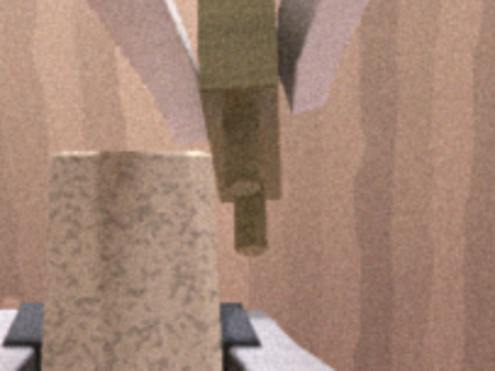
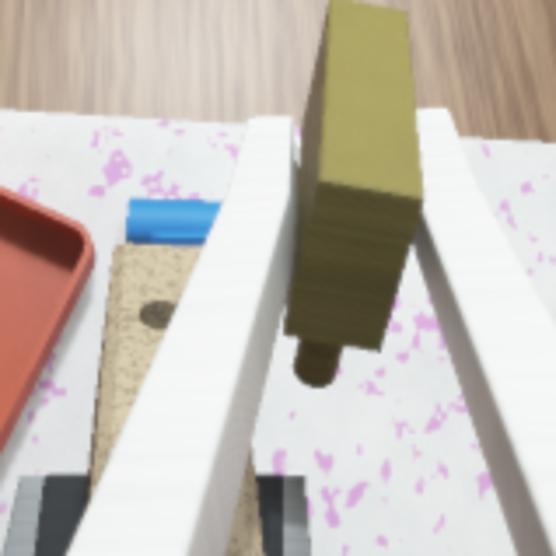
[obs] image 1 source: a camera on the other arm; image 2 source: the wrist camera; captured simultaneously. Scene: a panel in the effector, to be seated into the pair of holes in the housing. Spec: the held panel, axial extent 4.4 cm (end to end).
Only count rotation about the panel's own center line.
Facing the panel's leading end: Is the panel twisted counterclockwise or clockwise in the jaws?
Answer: counterclockwise
